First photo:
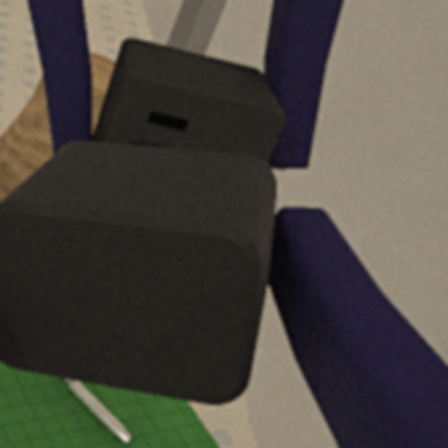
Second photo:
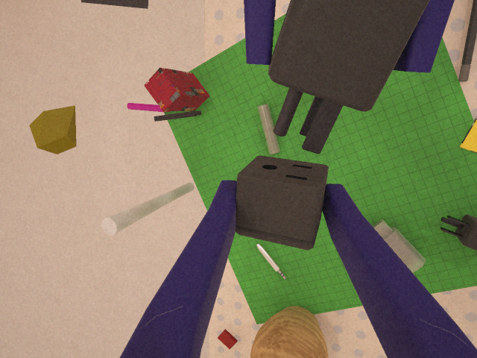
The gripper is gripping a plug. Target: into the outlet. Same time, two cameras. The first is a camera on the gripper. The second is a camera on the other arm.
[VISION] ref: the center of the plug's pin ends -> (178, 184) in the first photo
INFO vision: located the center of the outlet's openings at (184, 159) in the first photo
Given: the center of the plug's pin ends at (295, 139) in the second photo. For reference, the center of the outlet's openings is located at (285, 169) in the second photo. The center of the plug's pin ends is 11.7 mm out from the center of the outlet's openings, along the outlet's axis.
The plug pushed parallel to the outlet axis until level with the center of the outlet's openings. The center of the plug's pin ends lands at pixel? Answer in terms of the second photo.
(291, 170)

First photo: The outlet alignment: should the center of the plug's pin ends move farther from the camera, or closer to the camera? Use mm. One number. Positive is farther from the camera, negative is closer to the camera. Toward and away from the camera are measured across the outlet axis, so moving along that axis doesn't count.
1.2

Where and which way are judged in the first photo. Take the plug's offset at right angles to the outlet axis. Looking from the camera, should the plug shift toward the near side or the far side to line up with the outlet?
Far side

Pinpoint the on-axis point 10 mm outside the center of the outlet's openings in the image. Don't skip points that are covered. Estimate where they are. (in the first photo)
(190, 183)

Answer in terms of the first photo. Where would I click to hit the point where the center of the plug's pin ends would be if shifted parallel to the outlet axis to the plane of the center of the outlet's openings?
(172, 155)

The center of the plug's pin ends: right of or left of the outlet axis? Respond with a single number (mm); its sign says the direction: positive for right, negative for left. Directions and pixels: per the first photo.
-2.0

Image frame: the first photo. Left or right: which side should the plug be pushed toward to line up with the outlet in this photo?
right

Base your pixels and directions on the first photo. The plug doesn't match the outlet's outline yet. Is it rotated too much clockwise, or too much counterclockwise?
It's rotated too much counterclockwise.

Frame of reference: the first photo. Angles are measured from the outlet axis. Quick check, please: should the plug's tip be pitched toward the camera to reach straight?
Yes

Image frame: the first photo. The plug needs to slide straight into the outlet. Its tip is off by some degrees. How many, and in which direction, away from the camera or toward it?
13 degrees, away from the camera.

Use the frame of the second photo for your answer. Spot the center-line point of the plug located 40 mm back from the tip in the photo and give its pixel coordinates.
(346, 17)

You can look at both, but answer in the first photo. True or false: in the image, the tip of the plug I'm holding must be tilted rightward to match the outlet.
False

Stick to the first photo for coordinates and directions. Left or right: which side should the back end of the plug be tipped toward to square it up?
Right

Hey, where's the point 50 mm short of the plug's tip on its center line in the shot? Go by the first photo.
(111, 302)

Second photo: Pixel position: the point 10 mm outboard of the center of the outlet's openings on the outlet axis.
(288, 142)

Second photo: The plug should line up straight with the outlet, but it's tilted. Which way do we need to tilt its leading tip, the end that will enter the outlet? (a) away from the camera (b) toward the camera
b

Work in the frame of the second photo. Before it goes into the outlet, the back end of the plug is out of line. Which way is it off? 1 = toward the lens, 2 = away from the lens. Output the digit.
1

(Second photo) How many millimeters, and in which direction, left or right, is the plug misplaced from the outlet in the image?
2.3 mm, right

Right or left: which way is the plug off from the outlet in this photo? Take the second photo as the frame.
It's off to the right.
